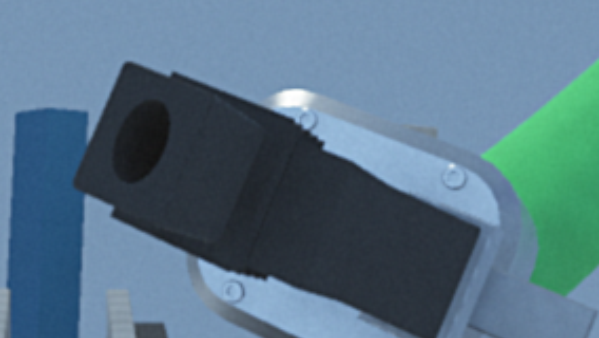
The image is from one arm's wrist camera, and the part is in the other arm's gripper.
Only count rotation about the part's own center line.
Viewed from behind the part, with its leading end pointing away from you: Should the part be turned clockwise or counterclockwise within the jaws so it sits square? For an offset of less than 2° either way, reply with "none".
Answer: none
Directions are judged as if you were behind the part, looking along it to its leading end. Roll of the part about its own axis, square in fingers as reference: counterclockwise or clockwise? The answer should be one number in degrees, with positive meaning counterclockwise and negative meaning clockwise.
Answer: 0
